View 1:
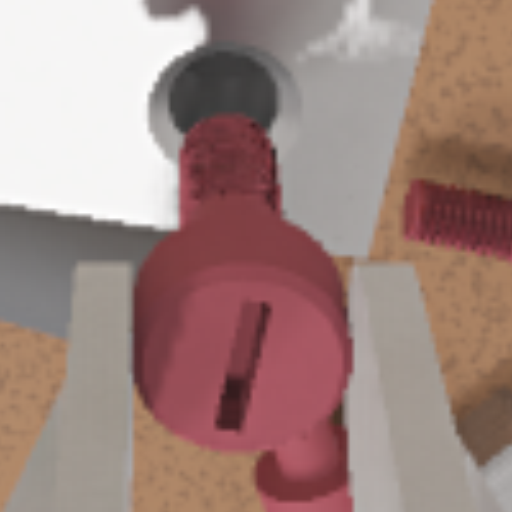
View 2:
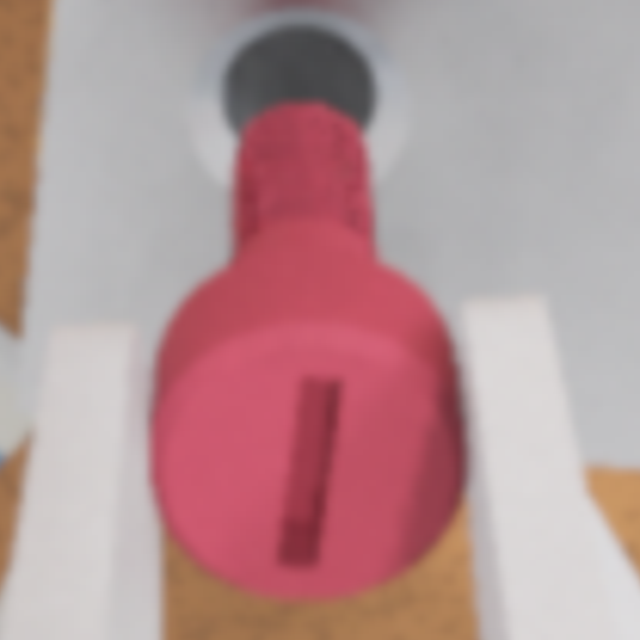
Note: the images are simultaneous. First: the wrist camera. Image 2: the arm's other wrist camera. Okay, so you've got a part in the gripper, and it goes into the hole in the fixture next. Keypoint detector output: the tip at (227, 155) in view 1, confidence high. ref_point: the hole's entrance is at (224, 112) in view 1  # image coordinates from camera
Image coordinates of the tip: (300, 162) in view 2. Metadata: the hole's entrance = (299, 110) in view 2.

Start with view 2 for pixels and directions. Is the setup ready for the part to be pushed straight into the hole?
Yes. It's lined up and straight, so push it straight in.
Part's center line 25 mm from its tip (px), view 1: (239, 327)
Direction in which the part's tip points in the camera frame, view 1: [0.00, -0.37, 0.93]
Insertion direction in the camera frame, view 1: [0.00, -0.38, 0.93]
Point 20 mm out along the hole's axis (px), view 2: (305, 289)
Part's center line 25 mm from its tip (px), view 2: (307, 414)
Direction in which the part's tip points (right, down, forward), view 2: [-0.02, -0.32, 0.95]
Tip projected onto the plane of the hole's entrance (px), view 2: (299, 106)
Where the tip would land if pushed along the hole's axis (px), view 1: (224, 115)
